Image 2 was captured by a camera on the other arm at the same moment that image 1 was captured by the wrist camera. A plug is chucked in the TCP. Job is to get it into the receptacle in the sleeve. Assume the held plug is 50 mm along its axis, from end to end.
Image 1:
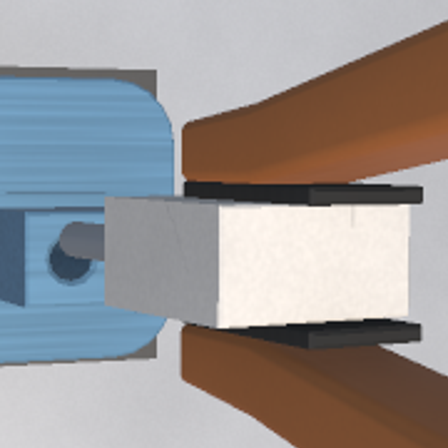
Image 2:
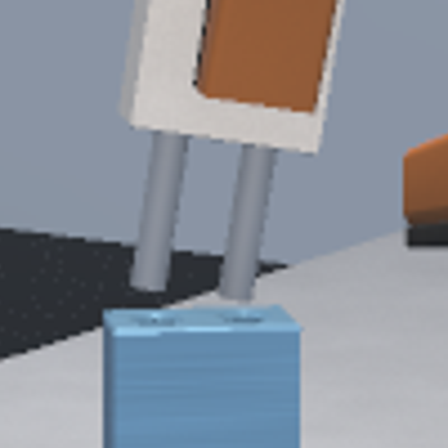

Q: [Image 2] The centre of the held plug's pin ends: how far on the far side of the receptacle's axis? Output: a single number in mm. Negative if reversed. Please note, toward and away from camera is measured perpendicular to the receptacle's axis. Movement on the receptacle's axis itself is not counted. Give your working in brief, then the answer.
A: Image 2: tip at [191, 292], receptacle at [200, 317]
Image 1: tip at [115, 238], receptacle at [114, 257]
Let g be the gap along the axis, d the offset away from image 2's camera, and s the offset to the right in image 2
s ≈ -1.2 mm
In image 2 it looks 3.4 mm out along the axis: 0.98 g + 0.22 d = 3.4
In image 1 it looks -2.7 mm across the axis (down is positive): -1.0 d - 0.03 s = -2.7
Solving: g = 2.9 mm, d = 2.7 mm
Answer: 2.7

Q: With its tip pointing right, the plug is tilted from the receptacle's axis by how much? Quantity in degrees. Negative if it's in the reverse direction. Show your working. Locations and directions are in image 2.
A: Tip at [191, 292]
20 mm back along its center line: [214, 147]
If it were straight, that would be at [192, 146]
The difference has a component of 22.8 px right
At about 7.54 px/mm, that's 22.8 / 7.54 = 3.0 mm
Its tail end leans asin(3.0 / 20) = 9° that way, so its tip points left
Answer: -9
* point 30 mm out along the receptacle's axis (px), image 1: [190, 271]
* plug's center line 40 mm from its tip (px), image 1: [272, 257]
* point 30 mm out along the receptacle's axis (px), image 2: [201, 95]
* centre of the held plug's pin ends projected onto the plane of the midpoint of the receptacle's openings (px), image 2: [191, 313]
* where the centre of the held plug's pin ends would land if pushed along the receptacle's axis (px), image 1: [109, 237]
